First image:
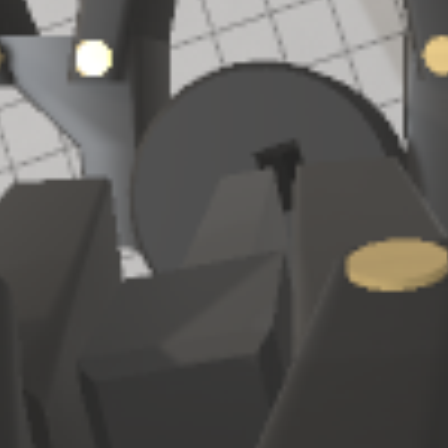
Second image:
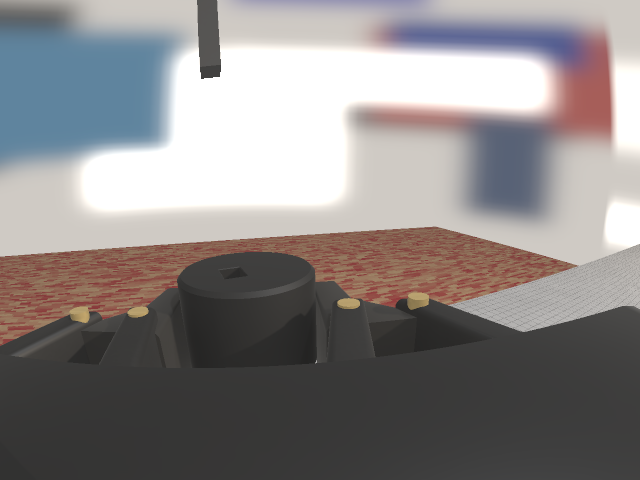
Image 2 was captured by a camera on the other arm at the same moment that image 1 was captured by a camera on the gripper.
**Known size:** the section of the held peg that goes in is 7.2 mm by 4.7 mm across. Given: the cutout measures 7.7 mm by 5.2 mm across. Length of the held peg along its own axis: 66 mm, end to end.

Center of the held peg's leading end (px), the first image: [255, 211]
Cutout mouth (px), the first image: [285, 177]
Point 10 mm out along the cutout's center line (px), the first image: [273, 178]
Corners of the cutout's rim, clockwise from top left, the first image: [254, 154], [295, 139], [317, 200], [276, 214]
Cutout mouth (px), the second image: [232, 272]
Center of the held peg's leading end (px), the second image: [210, 72]
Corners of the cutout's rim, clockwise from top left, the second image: [218, 269], [239, 266], [247, 275], [224, 279]
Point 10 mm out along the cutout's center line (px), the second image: [229, 230]
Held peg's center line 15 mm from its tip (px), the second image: [207, 18]
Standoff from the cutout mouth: 46.6 mm
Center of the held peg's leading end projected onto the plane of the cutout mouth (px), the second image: [218, 270]
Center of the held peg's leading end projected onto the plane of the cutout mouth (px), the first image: [315, 195]
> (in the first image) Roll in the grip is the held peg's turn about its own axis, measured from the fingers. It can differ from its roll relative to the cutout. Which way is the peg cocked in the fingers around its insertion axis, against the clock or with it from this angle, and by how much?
Against the clock, 7°
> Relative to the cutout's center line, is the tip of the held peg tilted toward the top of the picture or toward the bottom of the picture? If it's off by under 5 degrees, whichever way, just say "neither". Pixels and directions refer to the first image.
Up
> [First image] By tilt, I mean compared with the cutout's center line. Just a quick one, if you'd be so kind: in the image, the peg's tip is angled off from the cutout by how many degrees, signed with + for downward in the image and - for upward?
-8°
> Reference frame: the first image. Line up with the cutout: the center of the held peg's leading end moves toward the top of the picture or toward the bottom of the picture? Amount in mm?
Up, 2.1 mm
